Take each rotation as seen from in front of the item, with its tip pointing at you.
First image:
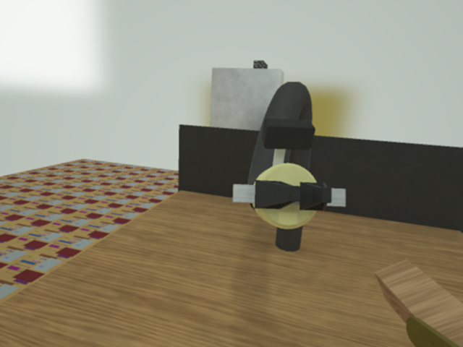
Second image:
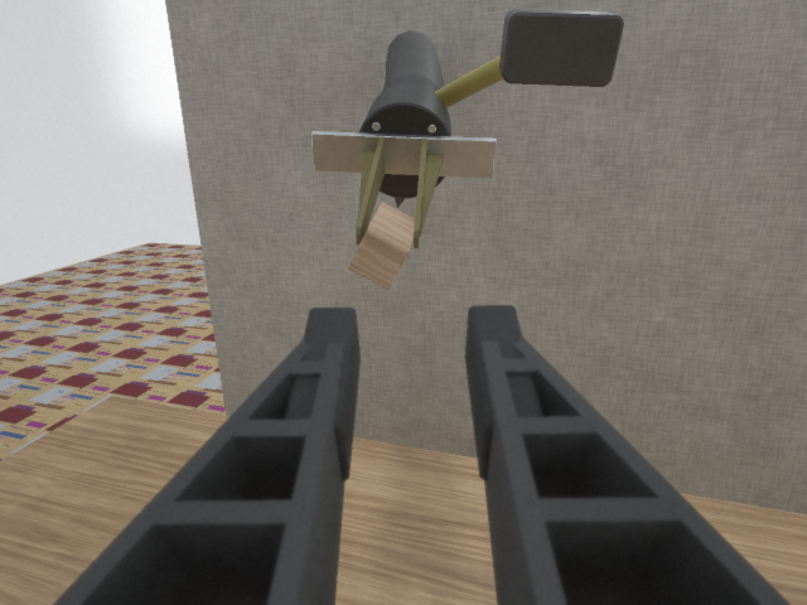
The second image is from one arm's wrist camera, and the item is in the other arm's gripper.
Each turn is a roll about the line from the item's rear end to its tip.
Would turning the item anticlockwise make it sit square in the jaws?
Yes
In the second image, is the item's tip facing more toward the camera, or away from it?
Toward
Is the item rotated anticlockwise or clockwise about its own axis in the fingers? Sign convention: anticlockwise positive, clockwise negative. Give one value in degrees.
-25
